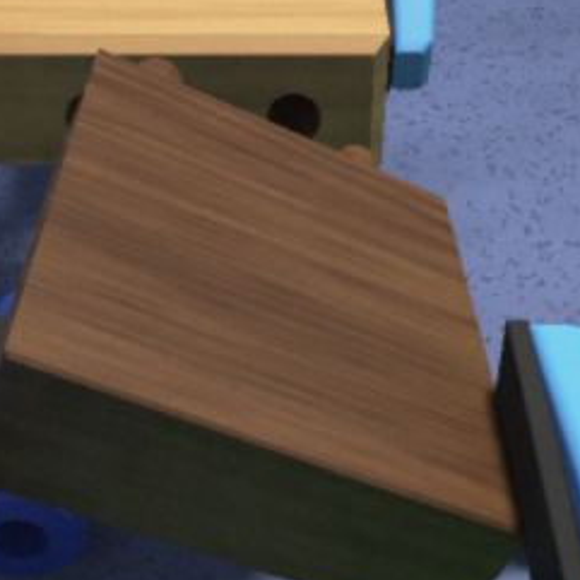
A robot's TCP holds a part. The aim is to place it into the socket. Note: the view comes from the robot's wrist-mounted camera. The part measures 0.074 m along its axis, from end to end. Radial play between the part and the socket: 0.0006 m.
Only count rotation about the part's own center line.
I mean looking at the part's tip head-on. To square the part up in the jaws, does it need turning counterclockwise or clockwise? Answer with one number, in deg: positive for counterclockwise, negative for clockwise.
-25
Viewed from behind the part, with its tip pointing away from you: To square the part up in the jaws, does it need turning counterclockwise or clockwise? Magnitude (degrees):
25° counterclockwise
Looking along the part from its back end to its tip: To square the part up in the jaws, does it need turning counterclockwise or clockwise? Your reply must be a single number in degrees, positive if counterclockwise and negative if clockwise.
25
